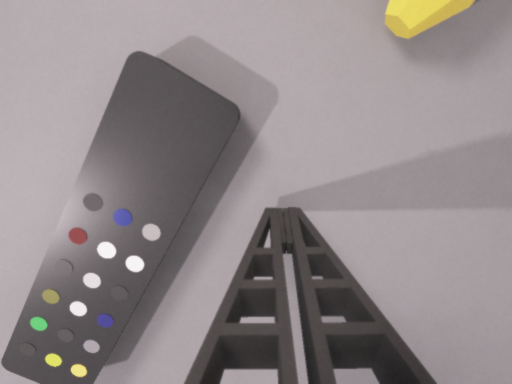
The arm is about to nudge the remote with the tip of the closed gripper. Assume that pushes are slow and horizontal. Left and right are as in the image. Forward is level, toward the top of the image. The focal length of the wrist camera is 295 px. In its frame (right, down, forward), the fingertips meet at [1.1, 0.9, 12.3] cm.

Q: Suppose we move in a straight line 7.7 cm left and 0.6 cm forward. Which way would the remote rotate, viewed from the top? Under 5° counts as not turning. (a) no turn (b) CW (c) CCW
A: c

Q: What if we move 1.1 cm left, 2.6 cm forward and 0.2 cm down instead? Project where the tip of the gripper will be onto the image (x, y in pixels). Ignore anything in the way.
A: [256, 151]
